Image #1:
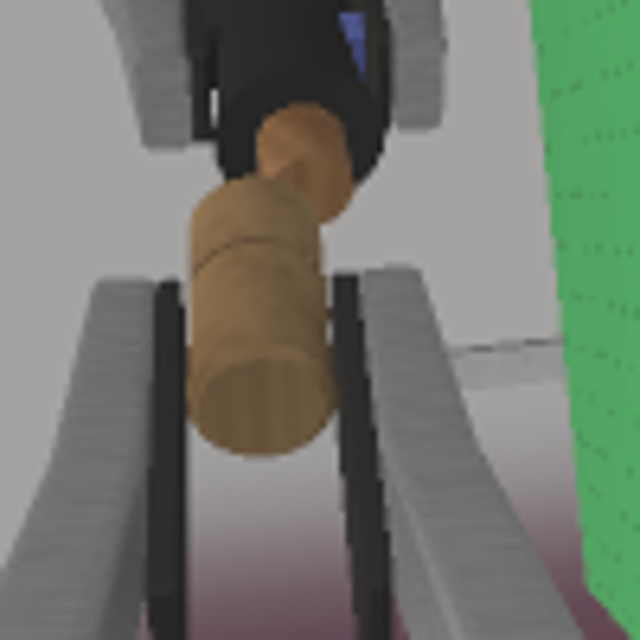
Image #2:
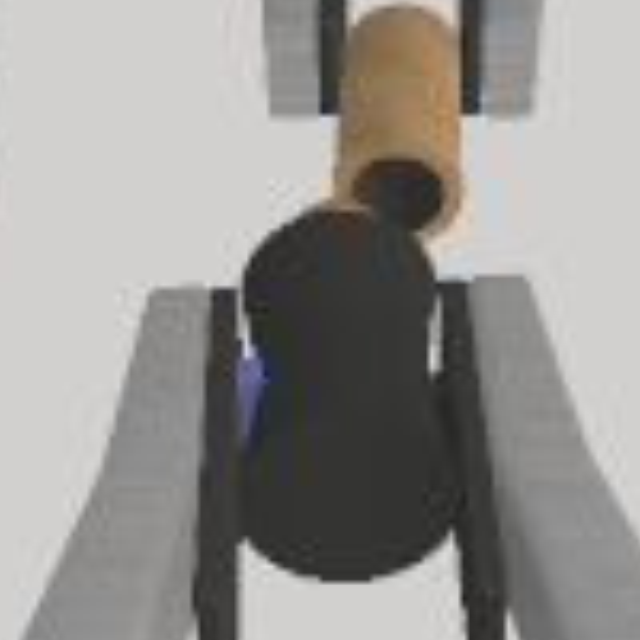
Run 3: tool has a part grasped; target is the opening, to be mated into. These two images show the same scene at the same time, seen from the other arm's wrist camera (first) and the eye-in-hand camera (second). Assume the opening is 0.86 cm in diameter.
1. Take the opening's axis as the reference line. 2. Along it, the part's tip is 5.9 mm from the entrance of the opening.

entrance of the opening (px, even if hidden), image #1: (254, 232)
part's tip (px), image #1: (309, 193)
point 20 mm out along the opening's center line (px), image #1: (249, 115)
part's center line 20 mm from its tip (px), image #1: (286, 72)
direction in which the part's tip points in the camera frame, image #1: [0.09, 0.68, -0.73]
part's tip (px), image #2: (336, 237)
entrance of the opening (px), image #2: (397, 195)
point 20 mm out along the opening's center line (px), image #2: (393, 345)
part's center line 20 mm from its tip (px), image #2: (342, 383)
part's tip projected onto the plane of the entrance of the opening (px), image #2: (339, 196)
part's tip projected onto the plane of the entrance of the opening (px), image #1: (313, 230)

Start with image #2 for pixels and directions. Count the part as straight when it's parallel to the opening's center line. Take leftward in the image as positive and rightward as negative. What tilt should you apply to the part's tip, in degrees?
-3.5°

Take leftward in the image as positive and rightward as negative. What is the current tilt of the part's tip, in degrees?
3.5°

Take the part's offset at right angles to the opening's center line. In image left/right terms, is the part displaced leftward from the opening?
Yes

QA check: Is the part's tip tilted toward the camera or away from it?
The tip is tilted 3.9° away from the camera.

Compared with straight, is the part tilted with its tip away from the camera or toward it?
It's tilted with its tip away from the camera.
